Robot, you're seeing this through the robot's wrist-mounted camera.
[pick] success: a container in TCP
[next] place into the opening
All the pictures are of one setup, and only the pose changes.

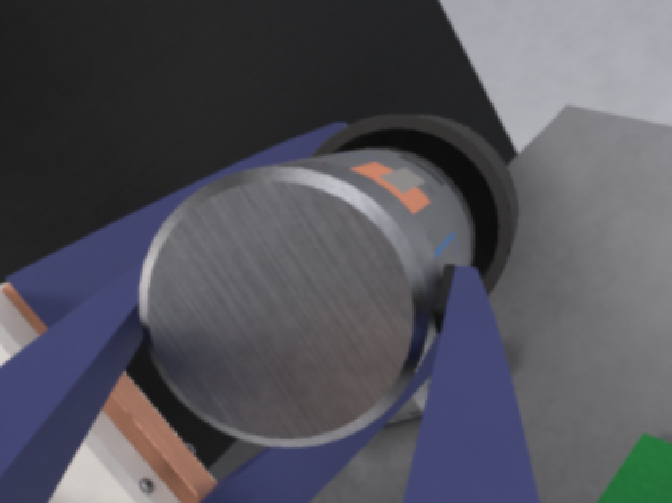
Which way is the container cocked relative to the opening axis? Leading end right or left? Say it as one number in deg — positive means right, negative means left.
0
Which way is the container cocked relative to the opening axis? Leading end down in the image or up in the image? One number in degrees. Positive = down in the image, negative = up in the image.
0
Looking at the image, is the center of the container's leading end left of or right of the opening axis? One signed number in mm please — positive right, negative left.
-1.3
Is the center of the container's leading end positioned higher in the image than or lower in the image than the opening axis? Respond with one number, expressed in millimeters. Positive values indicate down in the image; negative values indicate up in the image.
0.9
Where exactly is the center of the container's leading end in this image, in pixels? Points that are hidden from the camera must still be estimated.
(385, 238)
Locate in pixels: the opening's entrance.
(400, 227)
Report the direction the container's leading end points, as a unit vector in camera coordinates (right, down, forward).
[-0.03, -0.17, 0.99]

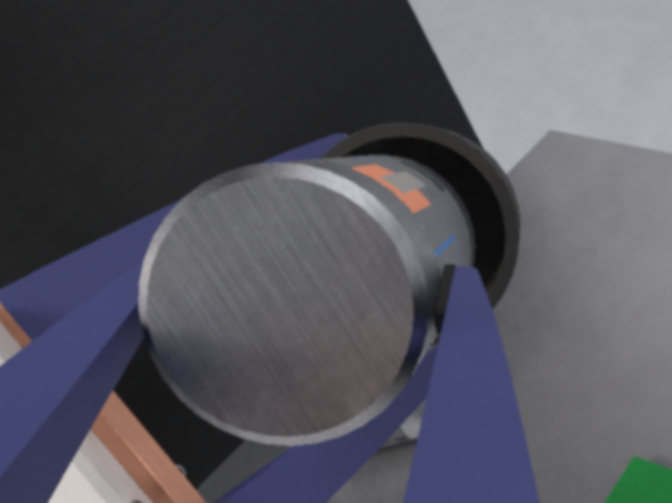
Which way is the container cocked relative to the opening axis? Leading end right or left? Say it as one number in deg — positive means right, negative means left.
2
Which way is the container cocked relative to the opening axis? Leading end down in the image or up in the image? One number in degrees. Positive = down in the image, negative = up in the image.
0
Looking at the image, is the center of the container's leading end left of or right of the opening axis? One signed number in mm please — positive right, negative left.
-3.5
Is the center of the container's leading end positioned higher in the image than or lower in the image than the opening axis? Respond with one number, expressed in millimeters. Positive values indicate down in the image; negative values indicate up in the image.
1.0
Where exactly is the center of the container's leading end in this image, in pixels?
(385, 245)
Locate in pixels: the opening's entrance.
(405, 237)
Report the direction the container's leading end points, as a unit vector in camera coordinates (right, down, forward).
[-0.03, -0.14, 0.99]

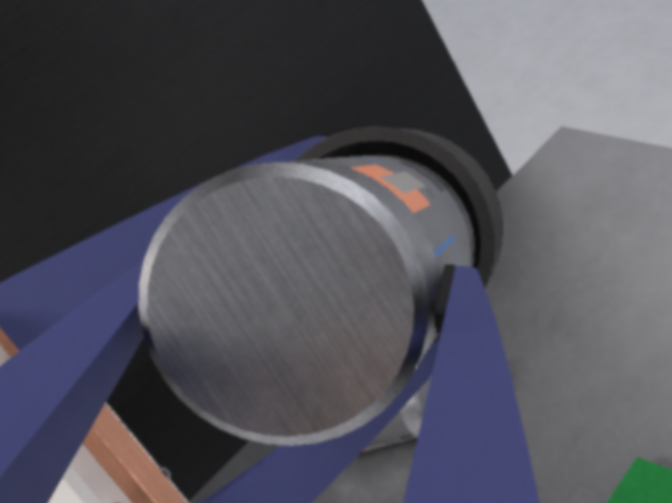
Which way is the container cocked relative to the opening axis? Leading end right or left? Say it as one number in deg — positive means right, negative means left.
0
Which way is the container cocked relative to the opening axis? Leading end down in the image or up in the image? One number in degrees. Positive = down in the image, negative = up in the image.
0
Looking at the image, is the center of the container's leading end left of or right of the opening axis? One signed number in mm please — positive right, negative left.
2.6
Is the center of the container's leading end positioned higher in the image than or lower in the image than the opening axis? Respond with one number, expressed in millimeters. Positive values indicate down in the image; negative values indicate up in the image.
0.0
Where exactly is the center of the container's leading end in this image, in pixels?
(384, 246)
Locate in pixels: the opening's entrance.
(379, 242)
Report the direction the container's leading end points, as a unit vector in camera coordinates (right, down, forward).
[-0.04, -0.14, 0.99]

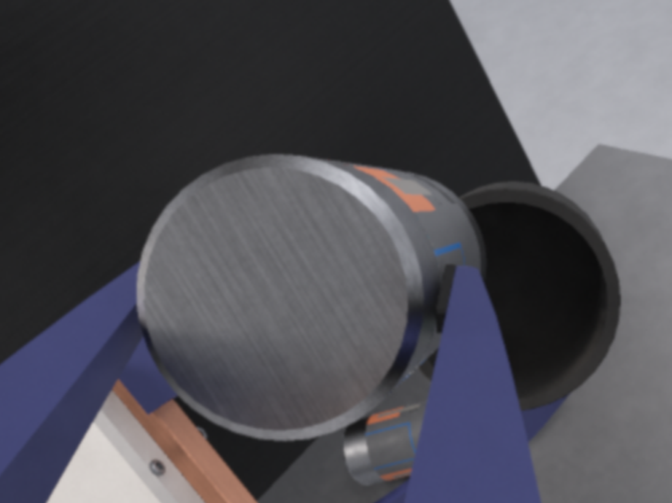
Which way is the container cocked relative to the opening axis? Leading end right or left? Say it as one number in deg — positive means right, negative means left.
2
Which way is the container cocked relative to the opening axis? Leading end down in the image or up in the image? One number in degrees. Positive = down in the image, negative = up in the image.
3
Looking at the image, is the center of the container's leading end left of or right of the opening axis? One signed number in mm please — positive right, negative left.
-25.9
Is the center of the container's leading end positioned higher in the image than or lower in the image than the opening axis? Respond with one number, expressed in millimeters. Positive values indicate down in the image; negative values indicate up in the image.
-11.1
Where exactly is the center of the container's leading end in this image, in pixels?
(397, 262)
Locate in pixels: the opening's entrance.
(507, 302)
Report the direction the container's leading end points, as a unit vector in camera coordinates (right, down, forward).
[0.01, -0.08, 1.00]

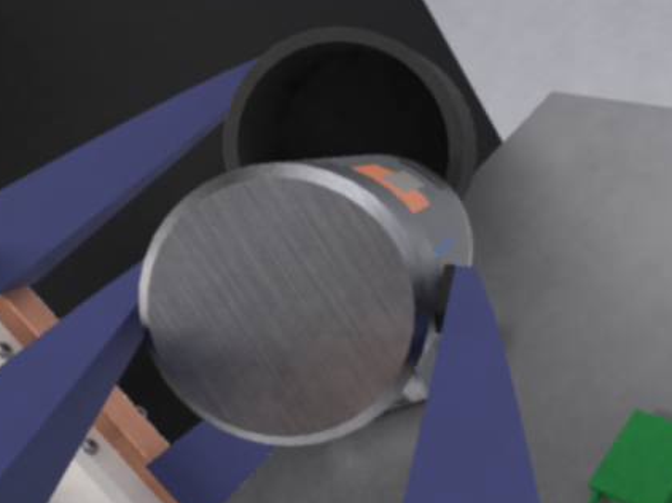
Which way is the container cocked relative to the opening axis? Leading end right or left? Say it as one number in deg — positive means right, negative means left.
0
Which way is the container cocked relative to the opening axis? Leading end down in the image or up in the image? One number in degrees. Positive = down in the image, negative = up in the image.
0
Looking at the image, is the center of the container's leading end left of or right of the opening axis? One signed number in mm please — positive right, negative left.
9.1
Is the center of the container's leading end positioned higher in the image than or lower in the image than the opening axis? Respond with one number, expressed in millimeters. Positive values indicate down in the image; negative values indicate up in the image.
22.8
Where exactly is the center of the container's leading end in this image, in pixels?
(383, 245)
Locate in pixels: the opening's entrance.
(343, 148)
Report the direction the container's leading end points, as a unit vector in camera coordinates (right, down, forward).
[-0.04, -0.14, 0.99]

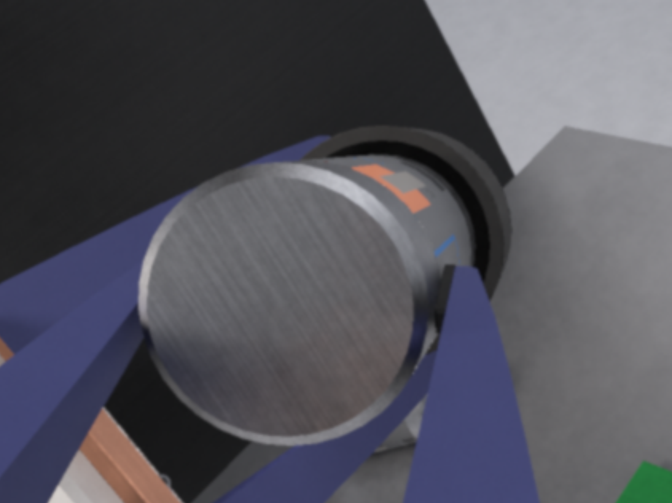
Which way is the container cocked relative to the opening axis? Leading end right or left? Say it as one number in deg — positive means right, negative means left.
0
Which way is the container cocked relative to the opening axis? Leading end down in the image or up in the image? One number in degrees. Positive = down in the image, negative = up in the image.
0
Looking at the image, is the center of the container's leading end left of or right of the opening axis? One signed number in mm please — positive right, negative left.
0.0
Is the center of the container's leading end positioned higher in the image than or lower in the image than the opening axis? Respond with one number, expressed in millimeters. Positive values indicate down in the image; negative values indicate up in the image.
0.0
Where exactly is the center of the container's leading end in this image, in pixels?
(385, 245)
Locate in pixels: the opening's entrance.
(385, 245)
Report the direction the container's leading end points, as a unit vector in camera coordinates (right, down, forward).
[-0.03, -0.14, 0.99]

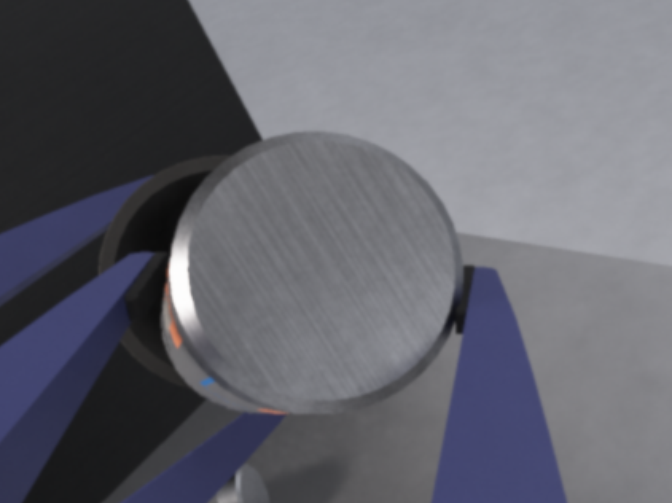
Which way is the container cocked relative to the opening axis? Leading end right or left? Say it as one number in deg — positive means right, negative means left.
-12
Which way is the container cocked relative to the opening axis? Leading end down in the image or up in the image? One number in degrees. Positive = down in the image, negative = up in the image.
8
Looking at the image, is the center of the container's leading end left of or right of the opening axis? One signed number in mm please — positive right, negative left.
8.6
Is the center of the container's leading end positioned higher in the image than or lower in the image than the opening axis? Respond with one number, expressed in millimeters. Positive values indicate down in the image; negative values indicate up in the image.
10.4
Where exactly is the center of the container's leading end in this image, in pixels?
(262, 319)
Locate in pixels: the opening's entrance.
(227, 274)
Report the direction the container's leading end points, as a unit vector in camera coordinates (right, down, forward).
[-0.42, 0.13, 0.90]

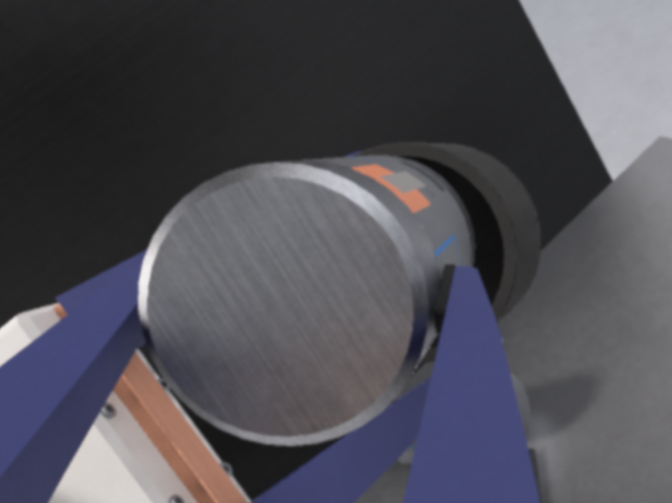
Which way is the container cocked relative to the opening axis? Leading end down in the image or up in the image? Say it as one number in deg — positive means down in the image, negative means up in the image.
-3
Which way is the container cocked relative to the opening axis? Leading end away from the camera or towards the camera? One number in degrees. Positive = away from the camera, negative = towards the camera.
7
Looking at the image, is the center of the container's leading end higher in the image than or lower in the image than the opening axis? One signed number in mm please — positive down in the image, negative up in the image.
-3.9
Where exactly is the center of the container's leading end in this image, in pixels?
(385, 245)
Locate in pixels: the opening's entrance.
(407, 254)
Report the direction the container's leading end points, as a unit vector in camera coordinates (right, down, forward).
[-0.03, -0.14, 0.99]
